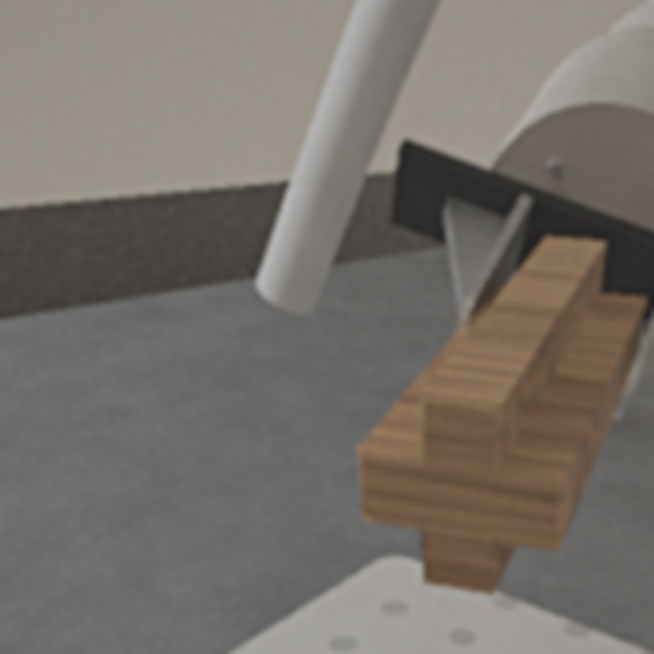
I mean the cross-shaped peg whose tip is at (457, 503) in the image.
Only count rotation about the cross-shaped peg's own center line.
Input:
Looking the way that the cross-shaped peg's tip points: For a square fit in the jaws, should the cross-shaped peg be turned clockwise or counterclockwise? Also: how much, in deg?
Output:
Counterclockwise, 14.2 degrees

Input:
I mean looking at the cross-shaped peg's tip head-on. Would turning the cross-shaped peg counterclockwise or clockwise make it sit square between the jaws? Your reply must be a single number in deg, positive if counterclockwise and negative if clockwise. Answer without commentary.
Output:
-14.2

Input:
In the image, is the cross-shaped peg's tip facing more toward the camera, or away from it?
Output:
Toward
